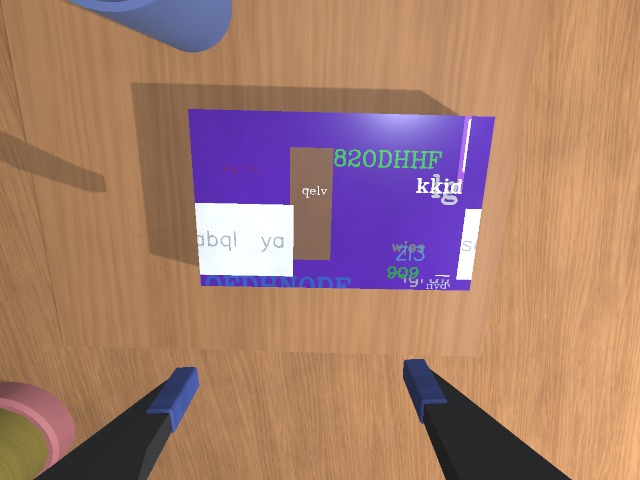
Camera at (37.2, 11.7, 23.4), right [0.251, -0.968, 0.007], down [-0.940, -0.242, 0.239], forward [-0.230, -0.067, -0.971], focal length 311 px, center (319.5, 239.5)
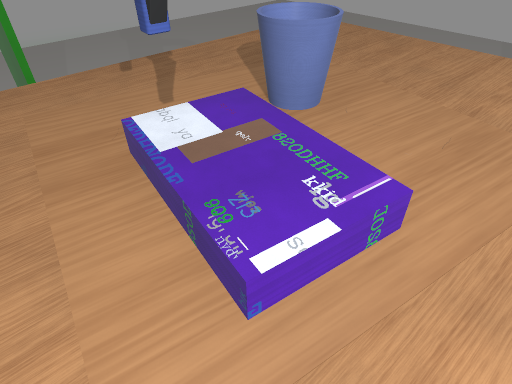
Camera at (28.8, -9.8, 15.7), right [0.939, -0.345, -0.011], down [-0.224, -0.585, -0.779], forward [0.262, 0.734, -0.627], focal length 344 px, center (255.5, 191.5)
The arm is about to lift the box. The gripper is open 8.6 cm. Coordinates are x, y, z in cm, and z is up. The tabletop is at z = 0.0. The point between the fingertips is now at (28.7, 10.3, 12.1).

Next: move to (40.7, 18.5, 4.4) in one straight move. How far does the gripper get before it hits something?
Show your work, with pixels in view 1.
Path of the gripper's tip: (300, 372) to (213, 67)
Height above the table: 12.1 cm to 4.4 cm
Nothing is in the way.
Answer: All the way

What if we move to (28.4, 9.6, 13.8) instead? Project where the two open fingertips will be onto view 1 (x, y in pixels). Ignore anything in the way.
(196, 420) and (429, 412)

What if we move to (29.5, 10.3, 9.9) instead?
(217, 333) and (396, 327)
